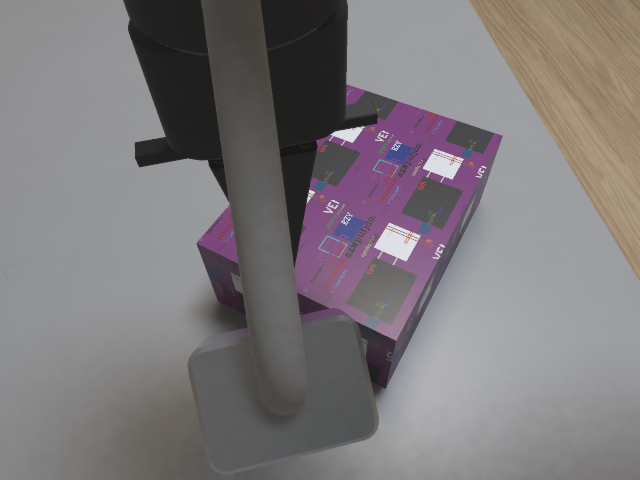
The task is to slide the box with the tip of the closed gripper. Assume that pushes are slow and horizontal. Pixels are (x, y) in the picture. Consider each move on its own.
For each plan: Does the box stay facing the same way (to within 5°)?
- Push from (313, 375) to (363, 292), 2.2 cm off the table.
No.
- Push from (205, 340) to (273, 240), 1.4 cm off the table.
No.
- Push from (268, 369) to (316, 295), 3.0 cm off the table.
Yes.
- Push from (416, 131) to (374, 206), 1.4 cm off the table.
Yes.
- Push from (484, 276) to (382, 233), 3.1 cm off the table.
Yes.
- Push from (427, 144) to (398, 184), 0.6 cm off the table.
Yes.
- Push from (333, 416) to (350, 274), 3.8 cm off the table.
Yes.
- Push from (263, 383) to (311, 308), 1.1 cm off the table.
Yes.
